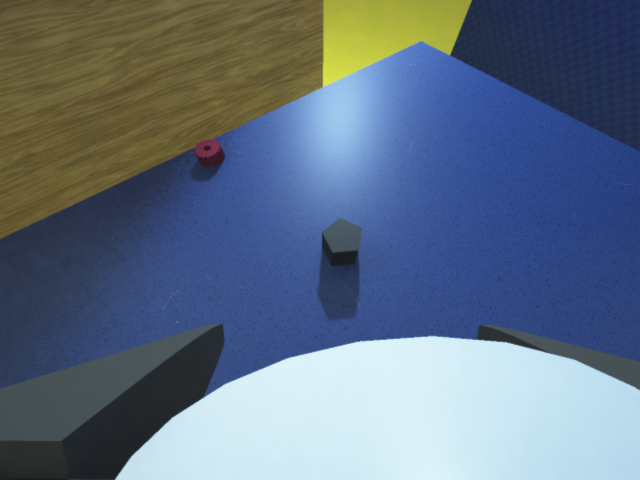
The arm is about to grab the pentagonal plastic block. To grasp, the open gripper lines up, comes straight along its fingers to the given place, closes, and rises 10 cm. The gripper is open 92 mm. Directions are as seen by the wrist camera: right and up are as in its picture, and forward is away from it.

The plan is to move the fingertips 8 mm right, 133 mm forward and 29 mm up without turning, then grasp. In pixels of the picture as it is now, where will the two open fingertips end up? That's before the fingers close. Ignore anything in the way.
[290, 245] and [393, 245]

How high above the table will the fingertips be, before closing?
21 mm

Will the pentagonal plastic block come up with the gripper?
Yes.

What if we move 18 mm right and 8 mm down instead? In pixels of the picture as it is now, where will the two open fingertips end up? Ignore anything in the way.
[273, 355] and [527, 356]

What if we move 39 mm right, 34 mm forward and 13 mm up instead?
[328, 282] and [514, 283]

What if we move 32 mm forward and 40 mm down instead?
[248, 391] and [436, 392]

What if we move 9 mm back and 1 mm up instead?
[213, 341] and [495, 342]
